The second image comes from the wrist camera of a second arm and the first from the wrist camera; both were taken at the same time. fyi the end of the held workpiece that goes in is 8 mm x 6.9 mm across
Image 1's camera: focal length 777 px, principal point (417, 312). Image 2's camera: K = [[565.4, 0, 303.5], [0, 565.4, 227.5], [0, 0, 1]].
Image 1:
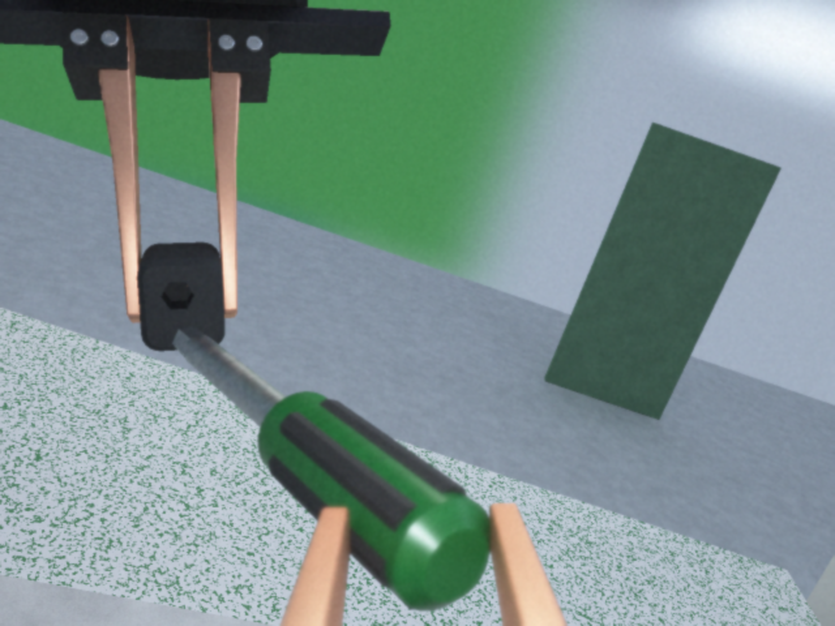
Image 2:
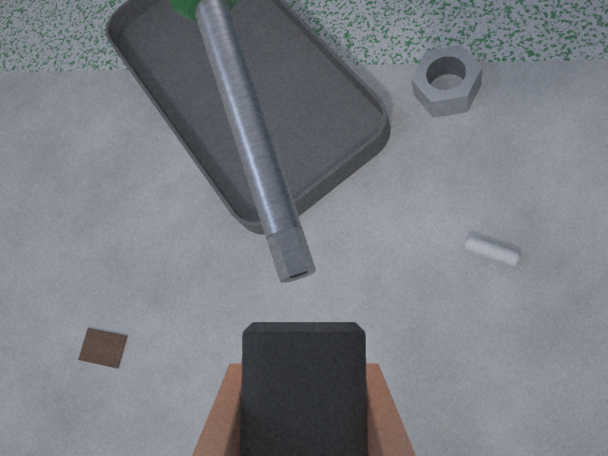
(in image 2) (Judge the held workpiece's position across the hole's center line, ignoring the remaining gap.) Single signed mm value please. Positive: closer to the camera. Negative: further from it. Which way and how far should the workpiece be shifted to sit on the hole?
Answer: 9
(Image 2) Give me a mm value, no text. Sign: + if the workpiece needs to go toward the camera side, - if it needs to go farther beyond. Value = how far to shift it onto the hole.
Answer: 9
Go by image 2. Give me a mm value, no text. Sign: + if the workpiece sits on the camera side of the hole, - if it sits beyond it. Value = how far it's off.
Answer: -9
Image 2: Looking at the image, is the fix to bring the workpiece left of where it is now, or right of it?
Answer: The fix is to bring it right.
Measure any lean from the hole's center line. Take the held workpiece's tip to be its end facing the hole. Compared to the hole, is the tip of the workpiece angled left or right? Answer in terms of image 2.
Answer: Right.
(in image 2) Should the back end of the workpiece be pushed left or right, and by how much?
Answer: Right, 18°
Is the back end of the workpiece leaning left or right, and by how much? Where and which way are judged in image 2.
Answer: Left, 18°
